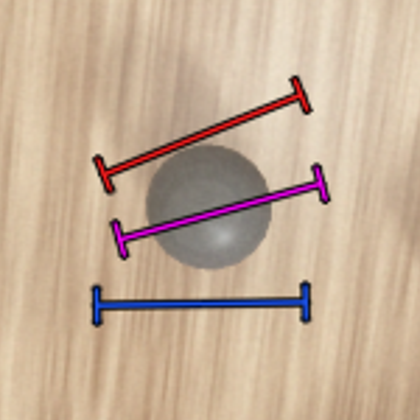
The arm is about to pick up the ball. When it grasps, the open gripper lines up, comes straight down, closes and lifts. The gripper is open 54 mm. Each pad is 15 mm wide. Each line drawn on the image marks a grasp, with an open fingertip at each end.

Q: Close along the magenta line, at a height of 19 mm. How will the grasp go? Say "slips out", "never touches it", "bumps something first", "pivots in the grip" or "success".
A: success
